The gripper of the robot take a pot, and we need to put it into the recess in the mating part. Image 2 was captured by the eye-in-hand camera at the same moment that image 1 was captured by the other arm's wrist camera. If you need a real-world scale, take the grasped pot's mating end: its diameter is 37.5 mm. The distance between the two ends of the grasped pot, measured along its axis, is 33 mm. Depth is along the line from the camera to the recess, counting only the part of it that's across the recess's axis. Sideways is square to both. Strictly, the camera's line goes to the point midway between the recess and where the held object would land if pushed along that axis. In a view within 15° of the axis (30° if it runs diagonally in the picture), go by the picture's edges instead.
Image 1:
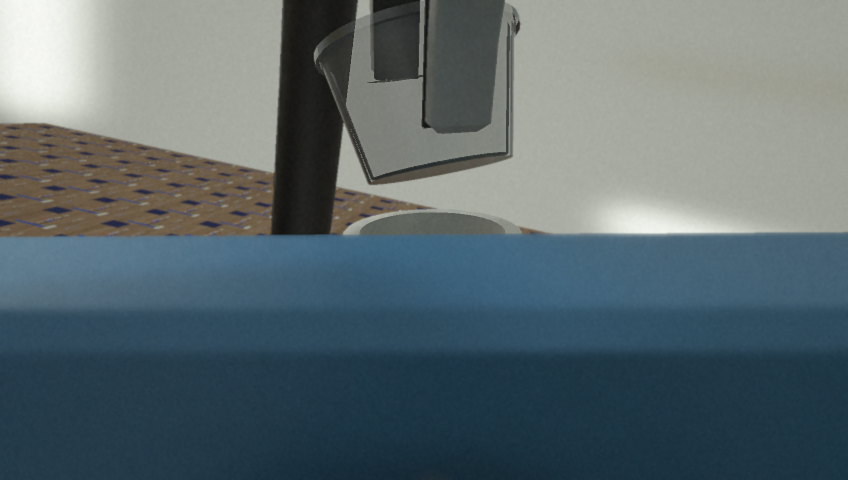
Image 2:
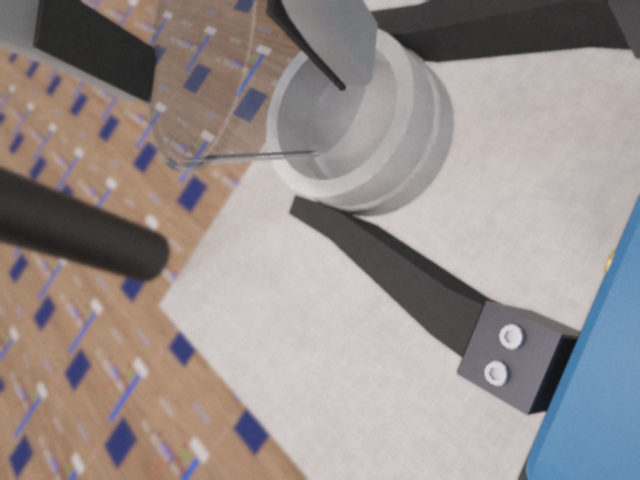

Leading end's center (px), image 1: (440, 170)
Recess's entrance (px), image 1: (432, 230)
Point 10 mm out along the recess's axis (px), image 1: (431, 194)
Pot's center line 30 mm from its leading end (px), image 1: (418, 53)
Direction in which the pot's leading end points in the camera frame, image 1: [0.19, 0.98, 0.06]
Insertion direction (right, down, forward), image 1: [0.01, 0.95, 0.30]
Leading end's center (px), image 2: (315, 81)
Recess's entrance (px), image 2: (332, 110)
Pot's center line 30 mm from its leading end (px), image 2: (202, 47)
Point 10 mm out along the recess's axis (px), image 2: (311, 97)
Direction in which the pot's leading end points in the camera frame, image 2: [0.78, 0.03, 0.62]
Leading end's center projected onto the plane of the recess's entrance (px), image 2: (353, 106)
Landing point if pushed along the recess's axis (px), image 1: (440, 236)
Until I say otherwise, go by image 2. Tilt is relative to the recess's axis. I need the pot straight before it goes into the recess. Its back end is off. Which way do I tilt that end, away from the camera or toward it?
Toward the camera.
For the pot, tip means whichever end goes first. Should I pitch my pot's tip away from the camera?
Yes.
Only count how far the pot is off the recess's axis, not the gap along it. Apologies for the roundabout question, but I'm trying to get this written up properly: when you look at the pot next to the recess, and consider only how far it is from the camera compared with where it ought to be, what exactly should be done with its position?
Move it farther from the camera
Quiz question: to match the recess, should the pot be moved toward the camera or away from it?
Away from it
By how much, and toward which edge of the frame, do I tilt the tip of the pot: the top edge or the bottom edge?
13.5° toward the bottom edge
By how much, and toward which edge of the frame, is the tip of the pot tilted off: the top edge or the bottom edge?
13.5° toward the top edge
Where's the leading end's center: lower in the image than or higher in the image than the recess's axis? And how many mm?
Higher, 4 mm
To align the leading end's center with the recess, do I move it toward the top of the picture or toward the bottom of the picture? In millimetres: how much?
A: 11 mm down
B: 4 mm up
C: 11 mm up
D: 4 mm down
D
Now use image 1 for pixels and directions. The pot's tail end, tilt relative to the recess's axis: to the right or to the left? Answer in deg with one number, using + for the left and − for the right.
+10.5
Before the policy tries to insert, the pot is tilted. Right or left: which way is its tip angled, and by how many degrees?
Right, 10.5 degrees
